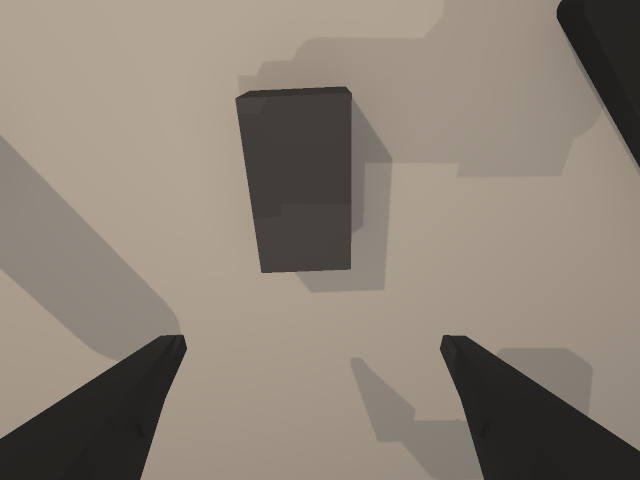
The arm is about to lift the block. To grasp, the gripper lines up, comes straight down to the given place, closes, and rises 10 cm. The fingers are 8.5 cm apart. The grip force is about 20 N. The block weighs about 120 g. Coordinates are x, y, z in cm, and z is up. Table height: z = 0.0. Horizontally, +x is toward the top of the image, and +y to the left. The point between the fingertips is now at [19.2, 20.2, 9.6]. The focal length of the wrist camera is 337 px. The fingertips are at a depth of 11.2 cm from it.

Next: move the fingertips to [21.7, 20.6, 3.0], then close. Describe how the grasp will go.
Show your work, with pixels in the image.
Open fingertips: [214, 195] and [396, 196]
Their height above the table: 3.0 cm
Way in: clear.
The fingers overlap it by 0.3 cm from their tips.
Width at the pads: 4.6 cm
Once gripped, the pads press on it head-on.
Weight: about 120 g
Center of mass: [301, 182], 0.3 cm horizontally from the middle of where it's gripped
The pads can hold that.
Answer: It's held firmly, and lifts cleanly.

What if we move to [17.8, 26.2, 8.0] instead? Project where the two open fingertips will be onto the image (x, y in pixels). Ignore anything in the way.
[52, 338] and [269, 338]

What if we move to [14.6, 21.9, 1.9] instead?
[214, 301] and [357, 302]
